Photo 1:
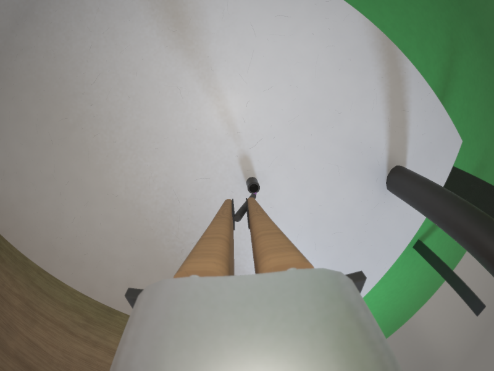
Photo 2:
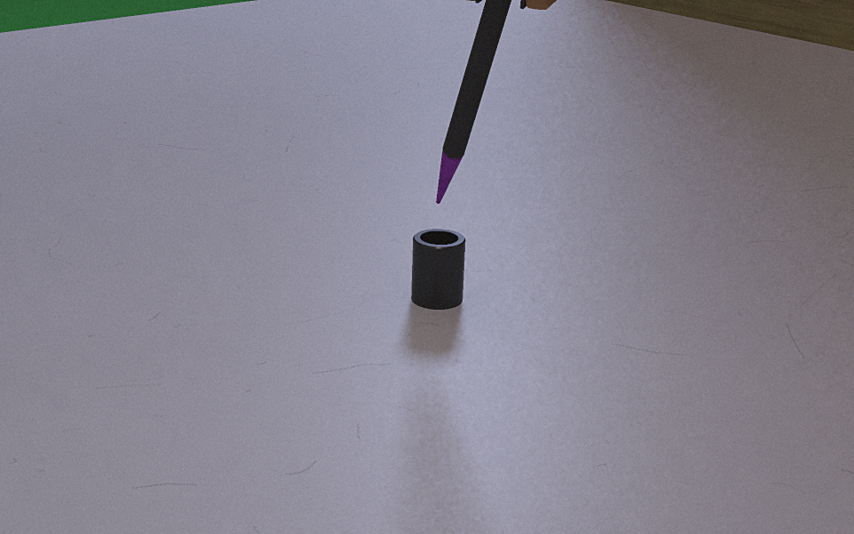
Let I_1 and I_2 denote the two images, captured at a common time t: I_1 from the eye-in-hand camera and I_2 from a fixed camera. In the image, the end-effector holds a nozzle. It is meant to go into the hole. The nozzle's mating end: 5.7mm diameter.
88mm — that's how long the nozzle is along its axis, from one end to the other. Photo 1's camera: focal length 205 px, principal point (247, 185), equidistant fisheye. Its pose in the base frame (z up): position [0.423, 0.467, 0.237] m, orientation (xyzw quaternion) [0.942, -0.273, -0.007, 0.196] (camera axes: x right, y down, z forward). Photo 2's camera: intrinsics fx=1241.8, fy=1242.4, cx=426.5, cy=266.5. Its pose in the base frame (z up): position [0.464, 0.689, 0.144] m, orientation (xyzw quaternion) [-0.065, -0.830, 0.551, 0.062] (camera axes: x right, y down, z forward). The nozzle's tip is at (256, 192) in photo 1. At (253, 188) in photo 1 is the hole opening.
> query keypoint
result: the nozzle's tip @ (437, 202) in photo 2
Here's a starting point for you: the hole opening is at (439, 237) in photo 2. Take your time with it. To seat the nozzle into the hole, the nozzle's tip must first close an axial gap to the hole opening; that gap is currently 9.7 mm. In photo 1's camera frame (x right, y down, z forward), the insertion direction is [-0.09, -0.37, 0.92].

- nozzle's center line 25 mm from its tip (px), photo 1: (252, 198)
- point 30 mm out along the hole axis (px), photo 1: (257, 199)
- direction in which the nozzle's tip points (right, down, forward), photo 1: [0.20, -0.18, 0.96]
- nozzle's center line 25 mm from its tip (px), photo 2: (460, 128)
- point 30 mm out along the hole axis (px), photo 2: (443, 133)
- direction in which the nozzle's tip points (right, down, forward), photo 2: [-0.23, 0.75, 0.62]
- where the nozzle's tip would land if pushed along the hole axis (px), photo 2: (436, 235)
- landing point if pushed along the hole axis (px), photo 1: (254, 189)
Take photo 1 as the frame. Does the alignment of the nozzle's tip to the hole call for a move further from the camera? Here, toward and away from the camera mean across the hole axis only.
no
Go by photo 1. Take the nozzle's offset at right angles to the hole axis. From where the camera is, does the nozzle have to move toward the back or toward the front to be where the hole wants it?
front
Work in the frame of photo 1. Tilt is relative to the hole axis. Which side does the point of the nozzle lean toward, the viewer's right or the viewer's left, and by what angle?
The viewer's right, 13°
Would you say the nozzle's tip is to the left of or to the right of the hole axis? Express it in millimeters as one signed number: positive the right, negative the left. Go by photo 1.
+1
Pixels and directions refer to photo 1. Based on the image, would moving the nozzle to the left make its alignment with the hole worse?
No
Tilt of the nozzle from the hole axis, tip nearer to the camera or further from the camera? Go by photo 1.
further
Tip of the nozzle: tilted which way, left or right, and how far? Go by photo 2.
12° to the left
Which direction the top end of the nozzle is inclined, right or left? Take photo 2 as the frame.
It is inclined to the right.
